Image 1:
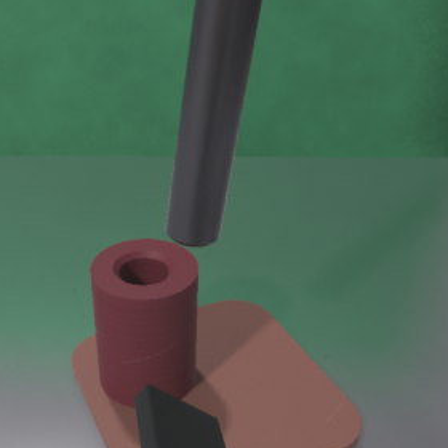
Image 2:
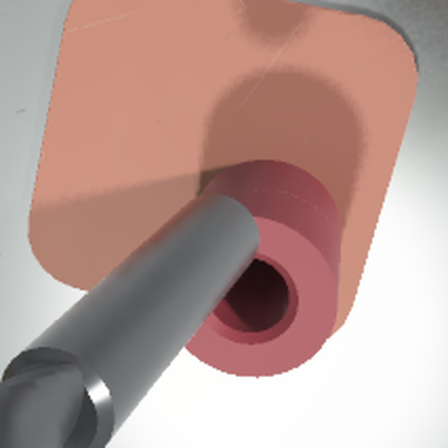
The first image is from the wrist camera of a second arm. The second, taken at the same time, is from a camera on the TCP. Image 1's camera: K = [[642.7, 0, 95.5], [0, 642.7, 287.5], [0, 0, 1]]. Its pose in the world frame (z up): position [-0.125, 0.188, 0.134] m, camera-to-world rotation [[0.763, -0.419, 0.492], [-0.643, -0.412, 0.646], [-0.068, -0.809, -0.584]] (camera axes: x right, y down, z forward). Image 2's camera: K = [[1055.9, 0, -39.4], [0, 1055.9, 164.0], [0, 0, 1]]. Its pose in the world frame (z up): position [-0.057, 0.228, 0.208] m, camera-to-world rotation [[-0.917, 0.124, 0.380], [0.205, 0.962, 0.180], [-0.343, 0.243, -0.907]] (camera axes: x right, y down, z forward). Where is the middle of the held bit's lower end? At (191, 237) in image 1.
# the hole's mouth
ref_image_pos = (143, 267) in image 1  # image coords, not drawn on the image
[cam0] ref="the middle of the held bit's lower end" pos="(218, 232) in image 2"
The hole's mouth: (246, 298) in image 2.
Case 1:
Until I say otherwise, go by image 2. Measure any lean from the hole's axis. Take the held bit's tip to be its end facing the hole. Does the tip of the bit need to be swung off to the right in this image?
No.
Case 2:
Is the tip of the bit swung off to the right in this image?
Yes.
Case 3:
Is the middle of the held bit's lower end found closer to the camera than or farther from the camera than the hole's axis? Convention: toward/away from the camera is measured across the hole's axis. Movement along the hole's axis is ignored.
Closer
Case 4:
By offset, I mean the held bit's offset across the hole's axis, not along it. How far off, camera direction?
14.8 mm too close to the camera.
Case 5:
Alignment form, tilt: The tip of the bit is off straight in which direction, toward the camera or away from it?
The tip is off straight by 3° toward the camera.
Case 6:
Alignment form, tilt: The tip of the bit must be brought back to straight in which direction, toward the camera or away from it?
The tip must be brought back 3° away from the camera.
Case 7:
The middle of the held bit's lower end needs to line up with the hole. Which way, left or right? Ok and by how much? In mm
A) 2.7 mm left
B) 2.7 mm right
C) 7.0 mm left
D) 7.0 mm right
D
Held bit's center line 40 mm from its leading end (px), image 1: (219, 54)
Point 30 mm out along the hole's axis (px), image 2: (225, 376)
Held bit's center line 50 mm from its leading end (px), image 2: (90, 369)
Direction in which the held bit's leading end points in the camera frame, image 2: [0.48, -0.24, 0.84]
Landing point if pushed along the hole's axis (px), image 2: (230, 202)
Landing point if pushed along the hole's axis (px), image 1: (190, 293)
